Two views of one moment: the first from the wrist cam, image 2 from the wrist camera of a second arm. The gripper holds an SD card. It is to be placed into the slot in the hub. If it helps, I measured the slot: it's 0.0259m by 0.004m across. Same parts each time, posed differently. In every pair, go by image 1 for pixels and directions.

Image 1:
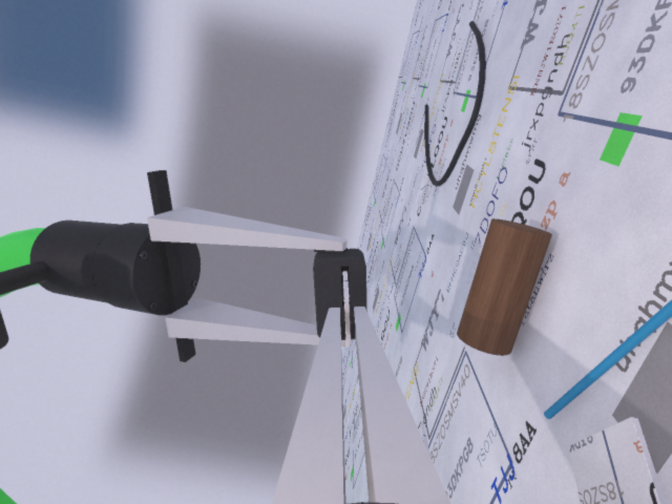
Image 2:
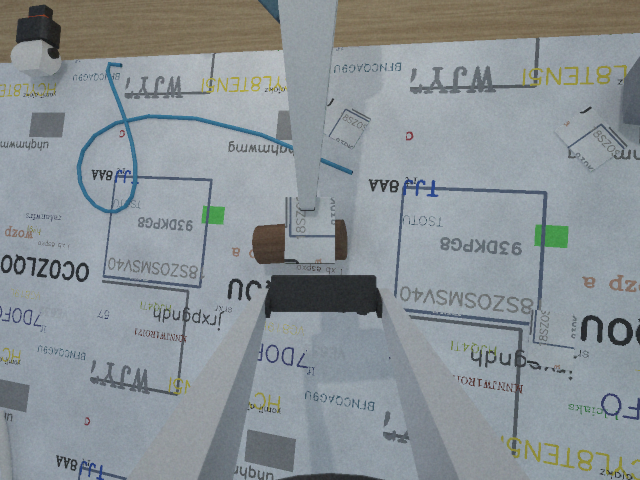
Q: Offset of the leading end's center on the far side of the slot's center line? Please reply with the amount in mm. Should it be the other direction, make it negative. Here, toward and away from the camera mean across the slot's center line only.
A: 0.0

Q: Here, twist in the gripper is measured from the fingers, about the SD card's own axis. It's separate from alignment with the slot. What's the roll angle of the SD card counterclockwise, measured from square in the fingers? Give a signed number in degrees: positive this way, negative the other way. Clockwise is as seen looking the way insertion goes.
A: 0

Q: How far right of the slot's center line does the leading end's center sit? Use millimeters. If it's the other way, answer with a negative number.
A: 0.0

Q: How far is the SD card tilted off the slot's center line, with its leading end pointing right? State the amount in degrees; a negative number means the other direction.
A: 0
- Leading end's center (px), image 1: (345, 293)
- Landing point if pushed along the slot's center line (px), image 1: (345, 289)
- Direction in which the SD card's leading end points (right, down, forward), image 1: [0.00, -0.30, 0.95]

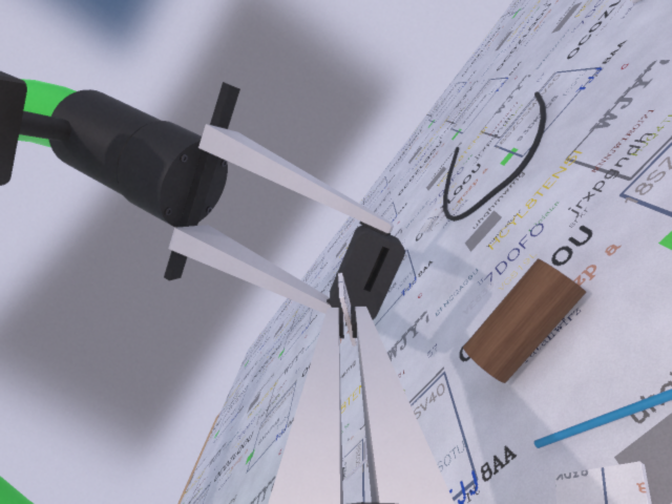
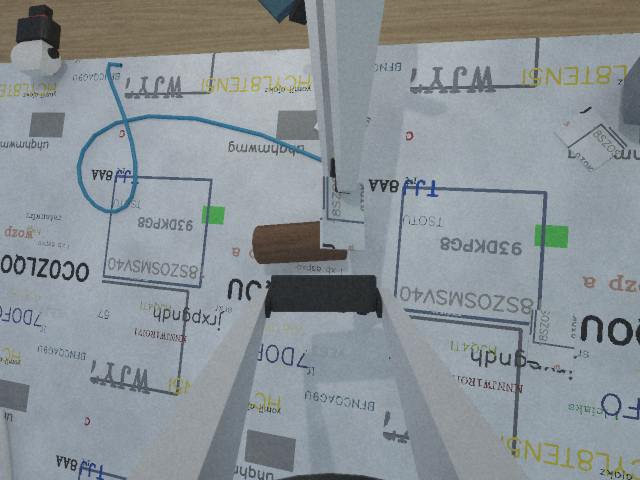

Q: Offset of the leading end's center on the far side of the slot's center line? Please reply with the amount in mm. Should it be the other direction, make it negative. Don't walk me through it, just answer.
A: 6.3

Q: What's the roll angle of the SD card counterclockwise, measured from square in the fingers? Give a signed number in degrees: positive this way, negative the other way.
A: 11

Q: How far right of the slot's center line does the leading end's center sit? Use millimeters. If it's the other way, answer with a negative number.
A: -18.0

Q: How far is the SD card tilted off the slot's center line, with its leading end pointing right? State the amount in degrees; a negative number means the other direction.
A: 0
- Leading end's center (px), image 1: (345, 294)
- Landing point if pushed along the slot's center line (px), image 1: (345, 286)
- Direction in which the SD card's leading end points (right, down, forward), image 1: [-0.01, -0.28, 0.96]

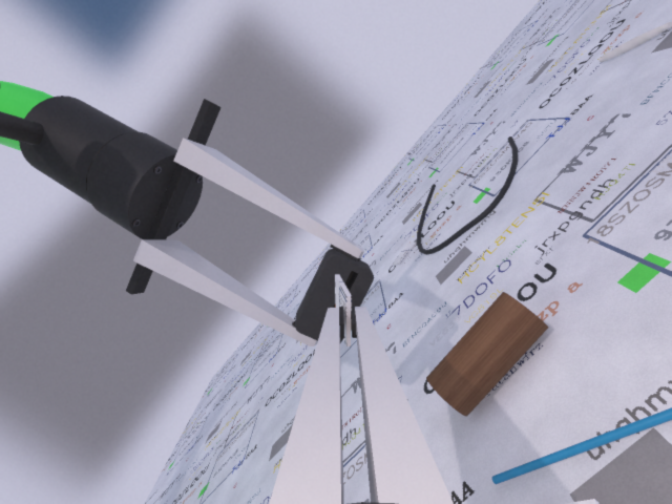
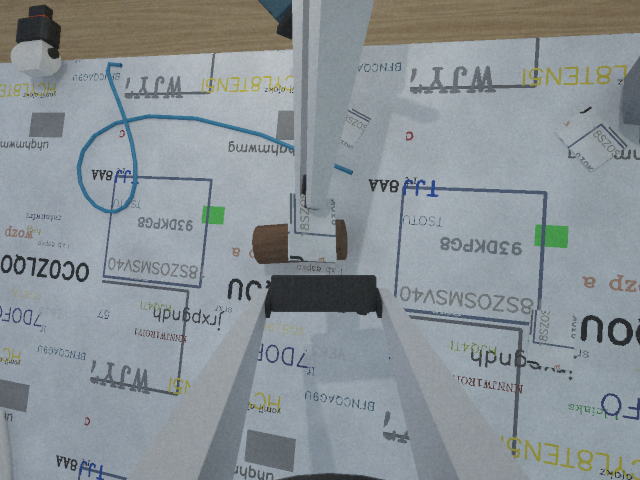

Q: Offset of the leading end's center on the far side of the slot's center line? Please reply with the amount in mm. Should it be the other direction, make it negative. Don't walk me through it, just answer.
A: -1.0

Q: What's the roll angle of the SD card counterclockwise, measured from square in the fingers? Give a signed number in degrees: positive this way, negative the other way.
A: -2

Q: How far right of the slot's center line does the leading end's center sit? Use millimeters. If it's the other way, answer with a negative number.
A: -3.8

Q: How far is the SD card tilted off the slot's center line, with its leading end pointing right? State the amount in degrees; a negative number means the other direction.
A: -6
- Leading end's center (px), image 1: (337, 297)
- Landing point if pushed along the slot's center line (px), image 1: (336, 293)
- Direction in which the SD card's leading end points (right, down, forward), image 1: [-0.15, -0.23, 0.96]

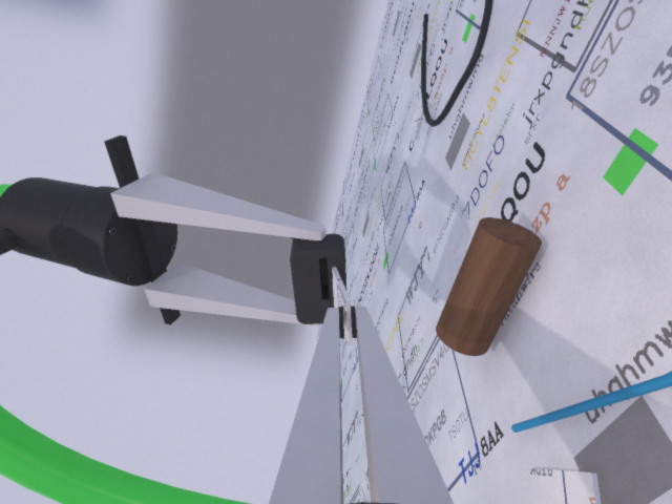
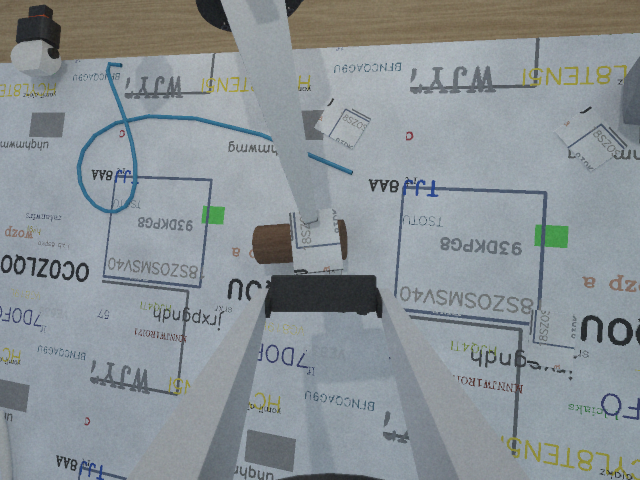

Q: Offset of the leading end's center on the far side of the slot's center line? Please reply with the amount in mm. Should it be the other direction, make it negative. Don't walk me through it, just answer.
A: 4.0

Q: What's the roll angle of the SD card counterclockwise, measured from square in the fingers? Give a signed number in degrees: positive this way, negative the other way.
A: 1

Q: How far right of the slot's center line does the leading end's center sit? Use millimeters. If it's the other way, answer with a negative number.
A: 5.3

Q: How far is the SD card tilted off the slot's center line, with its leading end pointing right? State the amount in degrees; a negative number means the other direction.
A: -11
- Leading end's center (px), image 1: (335, 287)
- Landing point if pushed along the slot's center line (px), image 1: (335, 286)
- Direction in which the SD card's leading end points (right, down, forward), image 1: [-0.20, -0.42, 0.89]

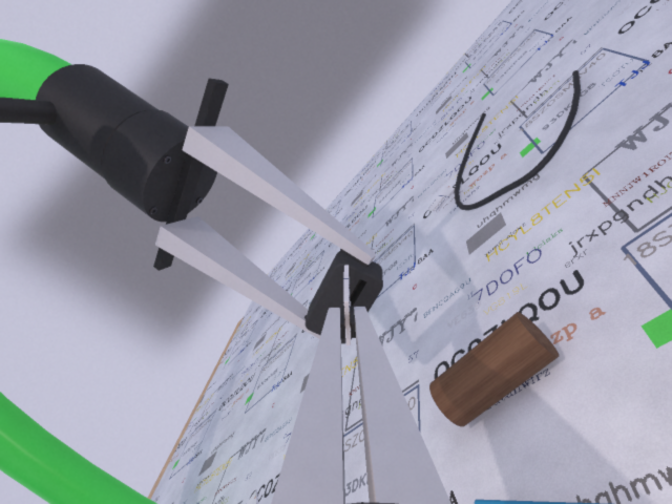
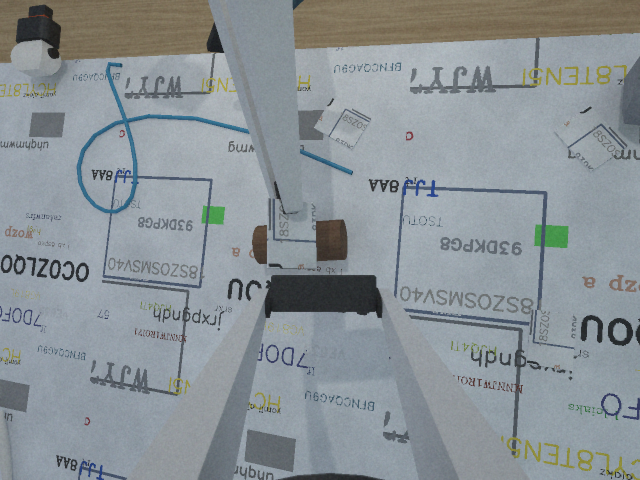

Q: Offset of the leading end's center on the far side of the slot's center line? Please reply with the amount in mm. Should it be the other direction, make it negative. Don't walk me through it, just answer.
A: -9.8

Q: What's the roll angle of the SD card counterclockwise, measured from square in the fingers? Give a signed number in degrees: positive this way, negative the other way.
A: 0

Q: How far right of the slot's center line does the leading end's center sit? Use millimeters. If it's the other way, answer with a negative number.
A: -3.3

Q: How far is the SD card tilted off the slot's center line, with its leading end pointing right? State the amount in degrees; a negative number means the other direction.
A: -3
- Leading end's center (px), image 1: (347, 285)
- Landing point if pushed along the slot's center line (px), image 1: (347, 282)
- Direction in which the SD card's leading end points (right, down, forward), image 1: [0.02, -0.46, 0.89]
